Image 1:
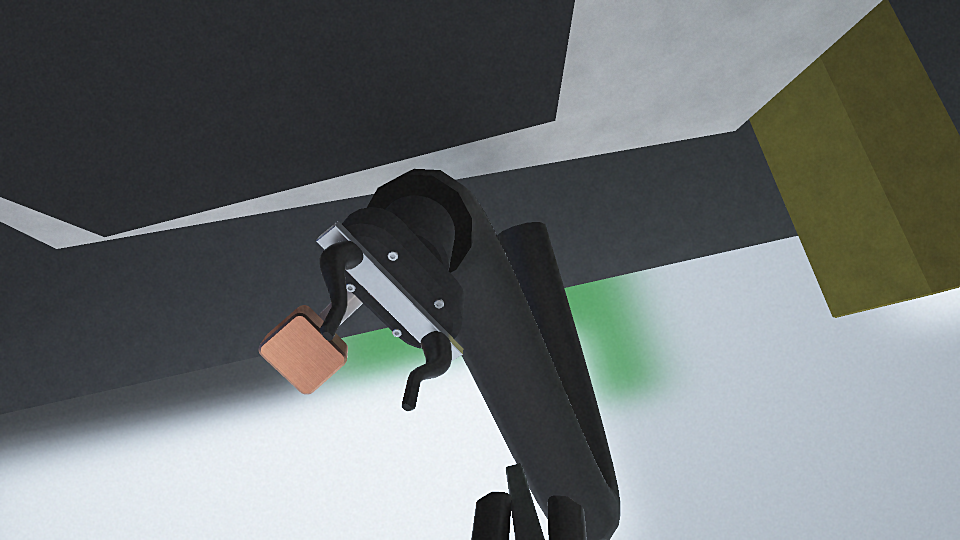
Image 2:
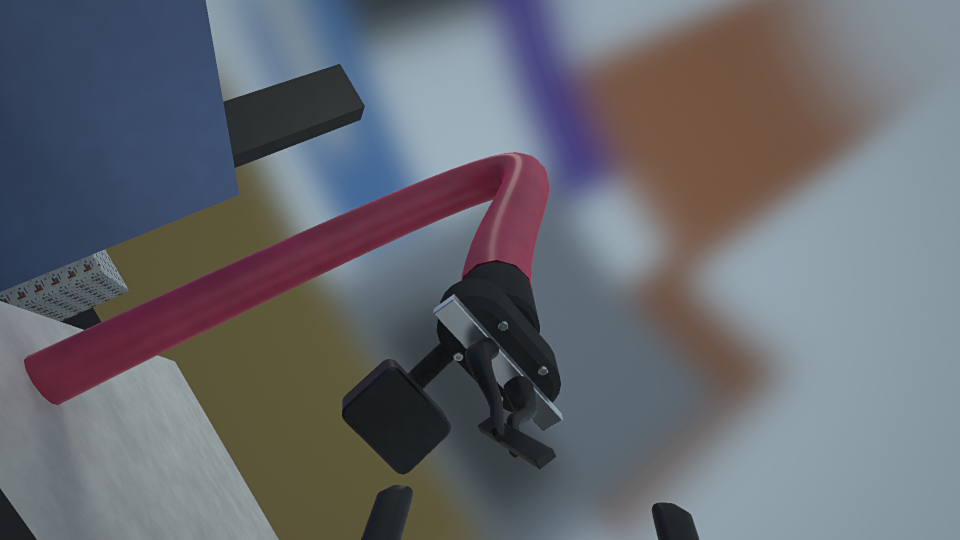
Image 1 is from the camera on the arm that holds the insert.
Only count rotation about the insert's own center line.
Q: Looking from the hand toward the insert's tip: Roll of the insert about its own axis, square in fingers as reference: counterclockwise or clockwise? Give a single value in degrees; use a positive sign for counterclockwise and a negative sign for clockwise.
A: 17

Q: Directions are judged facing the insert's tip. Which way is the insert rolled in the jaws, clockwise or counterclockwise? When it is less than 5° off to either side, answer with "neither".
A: clockwise

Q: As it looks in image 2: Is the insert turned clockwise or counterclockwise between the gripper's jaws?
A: clockwise
